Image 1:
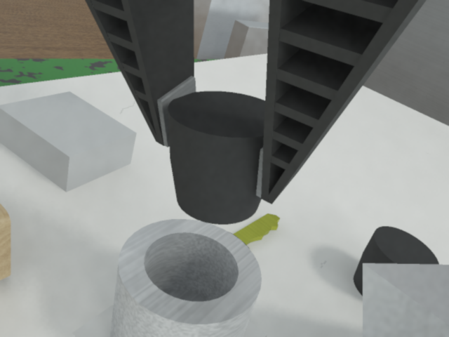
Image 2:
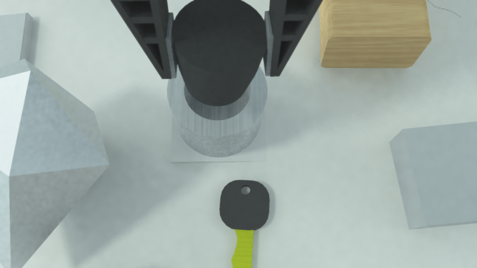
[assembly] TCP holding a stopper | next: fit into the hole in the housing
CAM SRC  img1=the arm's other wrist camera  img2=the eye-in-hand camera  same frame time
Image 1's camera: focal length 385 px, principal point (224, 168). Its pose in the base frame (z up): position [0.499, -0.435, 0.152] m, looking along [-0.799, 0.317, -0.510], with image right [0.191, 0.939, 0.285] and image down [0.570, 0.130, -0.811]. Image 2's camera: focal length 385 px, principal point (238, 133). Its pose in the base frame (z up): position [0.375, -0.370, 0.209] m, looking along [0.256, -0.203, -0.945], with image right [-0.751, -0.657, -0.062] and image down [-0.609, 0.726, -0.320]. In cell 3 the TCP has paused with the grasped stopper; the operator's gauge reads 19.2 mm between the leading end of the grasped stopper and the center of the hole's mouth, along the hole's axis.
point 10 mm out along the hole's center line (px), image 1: (198, 234)
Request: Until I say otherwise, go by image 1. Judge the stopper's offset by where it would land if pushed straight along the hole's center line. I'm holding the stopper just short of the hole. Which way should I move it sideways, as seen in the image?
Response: Left.
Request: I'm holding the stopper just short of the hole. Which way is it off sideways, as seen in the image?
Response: Right.
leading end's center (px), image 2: (216, 78)
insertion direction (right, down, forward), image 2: [-0.03, 0.32, 0.95]
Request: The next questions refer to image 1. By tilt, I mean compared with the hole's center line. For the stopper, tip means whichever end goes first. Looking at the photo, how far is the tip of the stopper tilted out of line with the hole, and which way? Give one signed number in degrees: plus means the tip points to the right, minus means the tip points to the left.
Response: 6°
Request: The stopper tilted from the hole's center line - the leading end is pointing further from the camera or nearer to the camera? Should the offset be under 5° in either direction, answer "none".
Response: none
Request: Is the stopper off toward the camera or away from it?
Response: away
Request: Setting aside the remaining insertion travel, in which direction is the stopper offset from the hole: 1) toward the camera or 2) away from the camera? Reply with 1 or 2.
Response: 2
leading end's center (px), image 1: (217, 198)
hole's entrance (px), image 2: (217, 89)
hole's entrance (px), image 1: (192, 263)
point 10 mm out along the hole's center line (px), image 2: (216, 77)
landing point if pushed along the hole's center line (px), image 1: (203, 254)
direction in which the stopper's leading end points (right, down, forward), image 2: [-0.10, 0.40, 0.91]
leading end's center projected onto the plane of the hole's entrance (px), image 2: (217, 101)
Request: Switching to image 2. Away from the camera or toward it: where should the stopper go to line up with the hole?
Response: Away from it
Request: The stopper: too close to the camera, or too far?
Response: Too close
